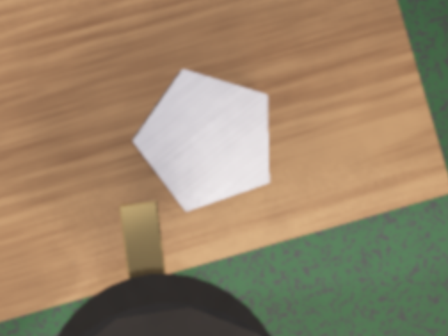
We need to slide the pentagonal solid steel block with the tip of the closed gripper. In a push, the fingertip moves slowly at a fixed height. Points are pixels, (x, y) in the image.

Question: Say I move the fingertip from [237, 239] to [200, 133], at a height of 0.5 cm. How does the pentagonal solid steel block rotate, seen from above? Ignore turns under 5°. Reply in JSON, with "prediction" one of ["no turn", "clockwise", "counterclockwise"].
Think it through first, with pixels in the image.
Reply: In the image, it goes mostly up.
The center of mass is at [204, 138].
The push's line passes through the center of mass.
Pushing up, through the center of mass, slides it with almost no turn.
Answer: {"prediction": "no turn"}
